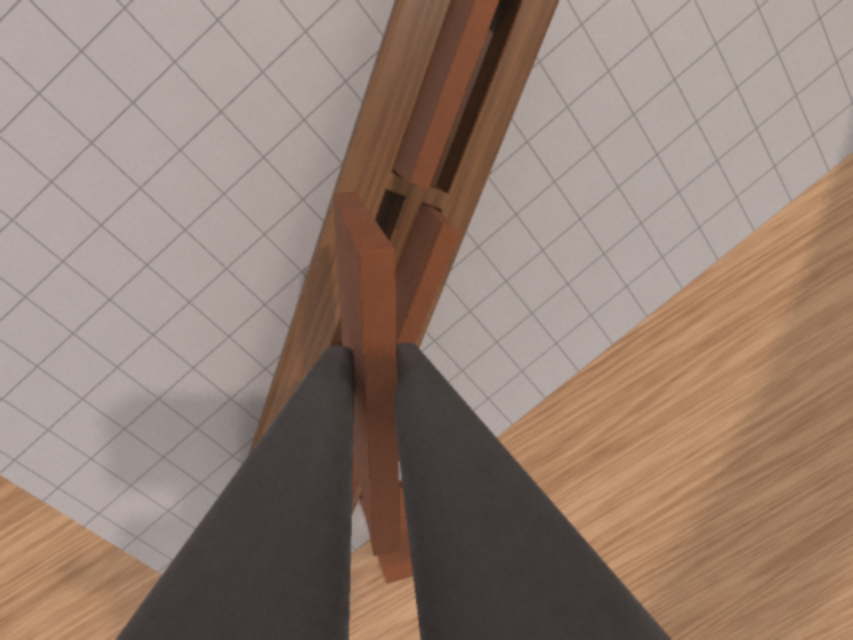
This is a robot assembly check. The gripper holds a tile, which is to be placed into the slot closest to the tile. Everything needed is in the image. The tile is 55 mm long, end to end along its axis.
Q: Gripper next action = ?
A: Tilt the tile's back end 3° to the left and 3° toward the viewer, pivoting on its leading end. Turn it 22° clockwise, as seen from its back end. Move the tile 0.56 cm to the right and 0.57 cm away from the viewer. Then guide it straight in.
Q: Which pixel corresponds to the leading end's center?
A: (350, 310)
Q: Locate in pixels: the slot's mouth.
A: (364, 282)
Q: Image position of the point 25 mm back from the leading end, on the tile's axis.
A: (362, 350)
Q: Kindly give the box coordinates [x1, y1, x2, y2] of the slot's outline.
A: [325, 189, 406, 366]
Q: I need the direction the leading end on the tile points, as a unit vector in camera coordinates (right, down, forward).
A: [-0.23, -0.38, 0.89]
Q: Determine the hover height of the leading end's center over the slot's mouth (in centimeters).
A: 4.23
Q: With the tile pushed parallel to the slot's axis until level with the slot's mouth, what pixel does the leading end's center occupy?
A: (345, 269)
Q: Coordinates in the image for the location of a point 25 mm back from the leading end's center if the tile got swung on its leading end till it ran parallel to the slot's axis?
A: (355, 347)
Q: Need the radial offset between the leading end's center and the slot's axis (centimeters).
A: 0.80
